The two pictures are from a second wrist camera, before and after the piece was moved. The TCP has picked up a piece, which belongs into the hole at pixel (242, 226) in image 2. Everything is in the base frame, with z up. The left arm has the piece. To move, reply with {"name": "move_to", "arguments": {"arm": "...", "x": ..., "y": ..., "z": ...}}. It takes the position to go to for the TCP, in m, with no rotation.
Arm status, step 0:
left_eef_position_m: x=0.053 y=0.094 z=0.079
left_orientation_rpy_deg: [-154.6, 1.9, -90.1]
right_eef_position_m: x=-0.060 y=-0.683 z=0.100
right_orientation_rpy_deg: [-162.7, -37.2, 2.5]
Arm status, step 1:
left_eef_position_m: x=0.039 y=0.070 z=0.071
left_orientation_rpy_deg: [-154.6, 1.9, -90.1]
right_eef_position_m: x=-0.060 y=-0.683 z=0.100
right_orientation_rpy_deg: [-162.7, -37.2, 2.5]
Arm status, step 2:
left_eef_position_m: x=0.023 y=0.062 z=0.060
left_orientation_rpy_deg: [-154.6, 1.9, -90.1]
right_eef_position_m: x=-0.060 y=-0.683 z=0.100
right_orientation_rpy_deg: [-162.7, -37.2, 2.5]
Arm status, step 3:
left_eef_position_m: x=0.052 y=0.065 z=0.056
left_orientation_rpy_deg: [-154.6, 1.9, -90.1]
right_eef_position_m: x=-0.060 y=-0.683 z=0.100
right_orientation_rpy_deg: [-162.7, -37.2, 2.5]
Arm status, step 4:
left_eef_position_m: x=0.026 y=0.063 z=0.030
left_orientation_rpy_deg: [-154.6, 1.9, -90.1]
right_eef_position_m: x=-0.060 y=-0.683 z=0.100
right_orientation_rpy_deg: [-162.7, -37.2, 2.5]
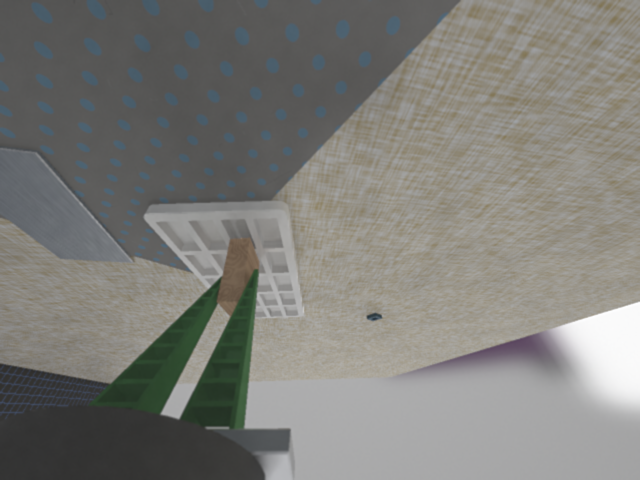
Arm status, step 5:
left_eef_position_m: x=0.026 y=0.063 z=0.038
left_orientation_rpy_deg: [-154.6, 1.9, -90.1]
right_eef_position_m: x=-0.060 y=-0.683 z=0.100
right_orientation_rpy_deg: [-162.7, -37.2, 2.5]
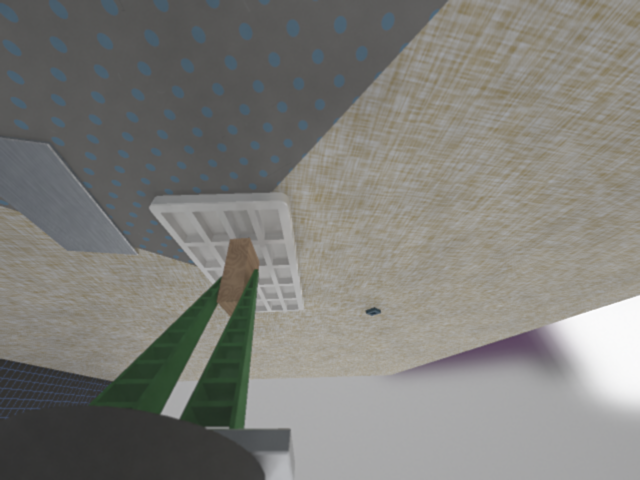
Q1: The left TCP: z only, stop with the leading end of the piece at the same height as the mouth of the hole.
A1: {"name": "move_to", "arguments": {"arm": "left", "x": 0.026, "y": 0.063, "z": 0.027}}
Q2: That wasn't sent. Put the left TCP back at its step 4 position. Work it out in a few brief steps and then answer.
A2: Now at x=0.026 y=0.063 z=0.038
Move by x=0.000 y=0.000 z=-0.008
x: 0.026 + 0.000 = 0.026
y: 0.063 + 0.000 = 0.063
z: 0.038 - 0.008 = 0.030
Answer: {"name": "move_to", "arguments": {"arm": "left", "x": 0.026, "y": 0.063, "z": 0.030}}
